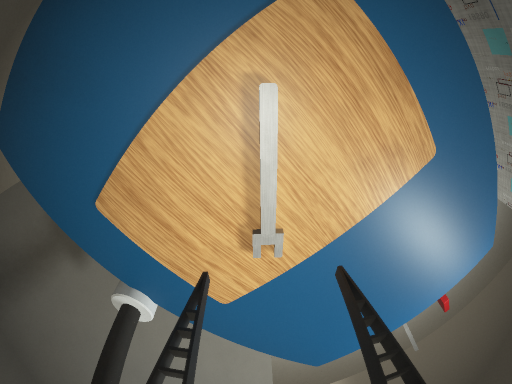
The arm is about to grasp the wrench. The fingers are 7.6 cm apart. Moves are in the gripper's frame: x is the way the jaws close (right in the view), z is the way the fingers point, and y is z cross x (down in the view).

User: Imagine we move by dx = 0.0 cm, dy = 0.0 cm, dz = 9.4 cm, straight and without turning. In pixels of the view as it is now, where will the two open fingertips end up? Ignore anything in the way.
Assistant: [225, 200] and [304, 198]

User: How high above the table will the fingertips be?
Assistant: 2.5 cm

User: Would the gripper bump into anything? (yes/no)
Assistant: no
